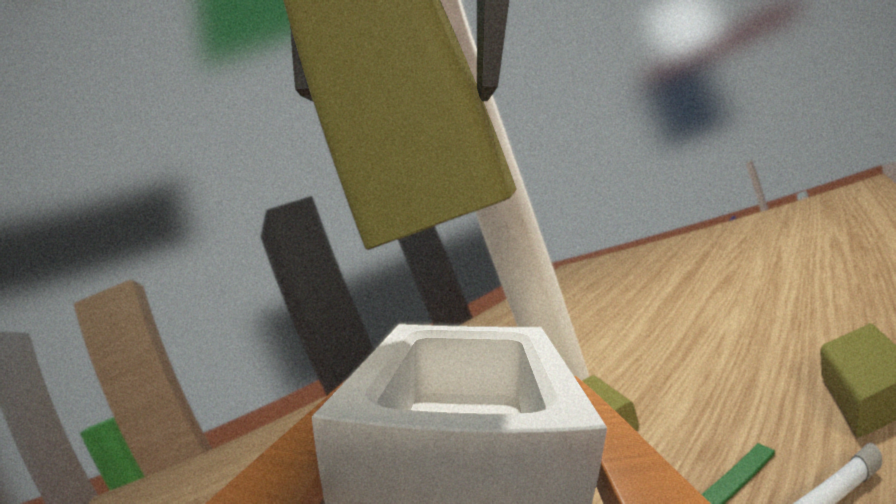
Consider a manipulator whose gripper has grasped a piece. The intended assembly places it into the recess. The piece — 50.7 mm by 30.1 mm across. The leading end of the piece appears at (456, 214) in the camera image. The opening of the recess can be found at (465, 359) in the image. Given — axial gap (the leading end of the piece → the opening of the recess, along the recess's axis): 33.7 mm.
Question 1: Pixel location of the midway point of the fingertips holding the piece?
(396, 96)
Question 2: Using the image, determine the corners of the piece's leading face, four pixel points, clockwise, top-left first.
(360, 253), (427, 222), (516, 190), (509, 199)
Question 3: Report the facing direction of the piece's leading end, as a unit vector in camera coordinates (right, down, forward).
[0.35, 0.93, 0.11]
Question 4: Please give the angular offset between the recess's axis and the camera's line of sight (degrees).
71.5 degrees
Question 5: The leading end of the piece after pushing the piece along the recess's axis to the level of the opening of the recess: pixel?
(454, 351)
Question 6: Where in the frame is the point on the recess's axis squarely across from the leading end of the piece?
(467, 212)
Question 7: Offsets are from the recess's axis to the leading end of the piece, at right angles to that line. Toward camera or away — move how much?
6 mm toward the camera.
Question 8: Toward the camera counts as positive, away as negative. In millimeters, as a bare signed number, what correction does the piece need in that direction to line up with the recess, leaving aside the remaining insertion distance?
6
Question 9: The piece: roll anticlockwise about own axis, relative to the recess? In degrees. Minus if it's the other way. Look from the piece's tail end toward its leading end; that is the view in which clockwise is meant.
-8.4
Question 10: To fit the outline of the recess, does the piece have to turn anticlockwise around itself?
yes
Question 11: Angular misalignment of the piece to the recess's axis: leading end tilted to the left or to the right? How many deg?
right, 20.7 degrees
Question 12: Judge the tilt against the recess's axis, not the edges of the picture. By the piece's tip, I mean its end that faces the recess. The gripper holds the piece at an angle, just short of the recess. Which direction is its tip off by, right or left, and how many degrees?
Right, 20.7 degrees
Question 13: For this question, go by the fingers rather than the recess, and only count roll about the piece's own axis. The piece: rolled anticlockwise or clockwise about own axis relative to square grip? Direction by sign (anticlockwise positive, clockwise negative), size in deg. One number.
-13.7
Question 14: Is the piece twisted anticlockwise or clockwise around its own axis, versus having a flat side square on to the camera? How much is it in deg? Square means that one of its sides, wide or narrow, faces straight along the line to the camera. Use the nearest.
clockwise, 11.7 degrees
